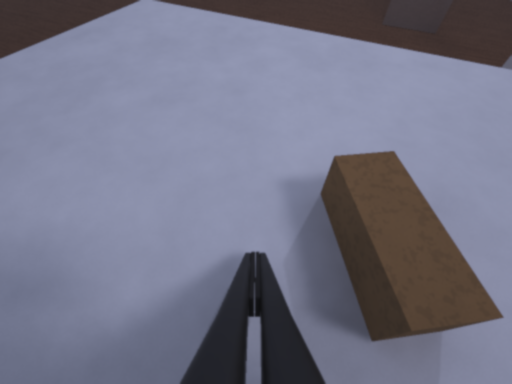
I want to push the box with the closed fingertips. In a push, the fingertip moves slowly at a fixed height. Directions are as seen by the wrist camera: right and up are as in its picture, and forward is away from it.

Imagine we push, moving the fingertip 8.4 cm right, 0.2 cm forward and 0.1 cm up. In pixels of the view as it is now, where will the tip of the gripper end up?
(416, 255)

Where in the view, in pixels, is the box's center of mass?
(384, 236)

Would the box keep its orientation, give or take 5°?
No.
